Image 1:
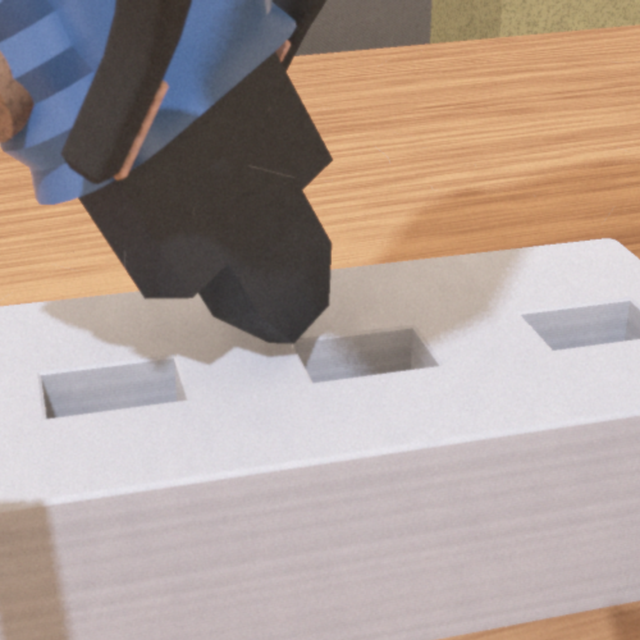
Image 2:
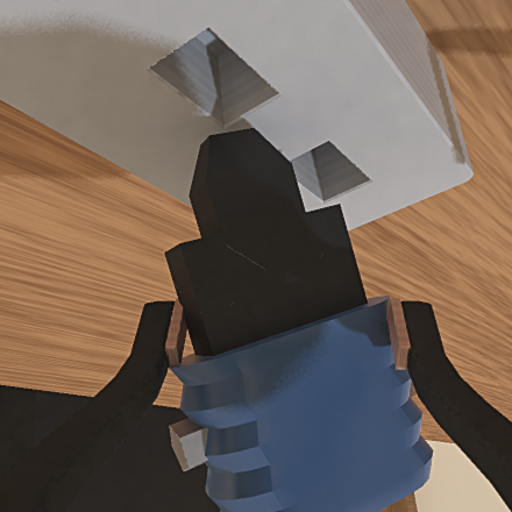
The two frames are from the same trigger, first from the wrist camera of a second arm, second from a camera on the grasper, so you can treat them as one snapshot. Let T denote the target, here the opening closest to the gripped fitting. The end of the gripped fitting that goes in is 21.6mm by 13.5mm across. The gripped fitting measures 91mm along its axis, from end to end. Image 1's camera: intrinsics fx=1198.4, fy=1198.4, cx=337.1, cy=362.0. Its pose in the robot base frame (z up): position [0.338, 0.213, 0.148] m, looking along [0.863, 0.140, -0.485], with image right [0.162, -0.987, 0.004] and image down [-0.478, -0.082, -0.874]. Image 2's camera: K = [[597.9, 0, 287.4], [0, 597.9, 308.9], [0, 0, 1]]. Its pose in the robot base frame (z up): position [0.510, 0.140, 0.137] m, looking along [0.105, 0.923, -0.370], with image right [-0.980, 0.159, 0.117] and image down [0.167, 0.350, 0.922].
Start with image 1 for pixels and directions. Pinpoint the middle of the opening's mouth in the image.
(365, 352)
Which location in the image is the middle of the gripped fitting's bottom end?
(299, 324)
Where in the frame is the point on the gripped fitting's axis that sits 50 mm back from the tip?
(159, 89)
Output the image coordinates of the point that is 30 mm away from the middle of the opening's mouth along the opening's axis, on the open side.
(367, 199)
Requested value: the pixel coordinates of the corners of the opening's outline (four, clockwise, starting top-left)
(292, 340), (412, 325), (440, 364), (313, 381)
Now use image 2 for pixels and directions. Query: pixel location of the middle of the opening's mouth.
(217, 83)
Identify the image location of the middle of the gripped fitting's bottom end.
(227, 136)
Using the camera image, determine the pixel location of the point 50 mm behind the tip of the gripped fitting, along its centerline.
(287, 342)
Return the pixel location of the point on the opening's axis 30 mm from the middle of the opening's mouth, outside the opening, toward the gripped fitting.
(228, 202)
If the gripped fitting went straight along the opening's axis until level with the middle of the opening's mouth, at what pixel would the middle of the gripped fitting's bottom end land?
(225, 122)
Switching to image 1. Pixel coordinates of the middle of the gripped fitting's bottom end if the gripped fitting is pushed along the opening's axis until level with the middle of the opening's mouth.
(299, 343)
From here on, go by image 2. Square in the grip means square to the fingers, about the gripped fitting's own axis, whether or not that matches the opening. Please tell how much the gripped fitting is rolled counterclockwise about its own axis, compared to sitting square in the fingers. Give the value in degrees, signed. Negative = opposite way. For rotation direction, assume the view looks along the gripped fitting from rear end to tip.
-26
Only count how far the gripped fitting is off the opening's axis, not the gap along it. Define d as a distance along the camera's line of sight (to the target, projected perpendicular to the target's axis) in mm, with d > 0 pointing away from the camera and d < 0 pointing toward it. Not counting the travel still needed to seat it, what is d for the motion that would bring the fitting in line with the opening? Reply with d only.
-12.7
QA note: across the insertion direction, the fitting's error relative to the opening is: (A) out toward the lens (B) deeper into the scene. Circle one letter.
B
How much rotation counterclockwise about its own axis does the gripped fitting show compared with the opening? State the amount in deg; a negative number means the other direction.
+35
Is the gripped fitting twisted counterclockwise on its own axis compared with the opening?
Yes
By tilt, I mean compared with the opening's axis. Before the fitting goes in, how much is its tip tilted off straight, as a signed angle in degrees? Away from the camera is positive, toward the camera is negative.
-25°
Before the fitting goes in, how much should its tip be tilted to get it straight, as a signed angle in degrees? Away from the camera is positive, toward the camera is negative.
+25°
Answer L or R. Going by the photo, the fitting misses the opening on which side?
R
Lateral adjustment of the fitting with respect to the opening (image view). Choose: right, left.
Left
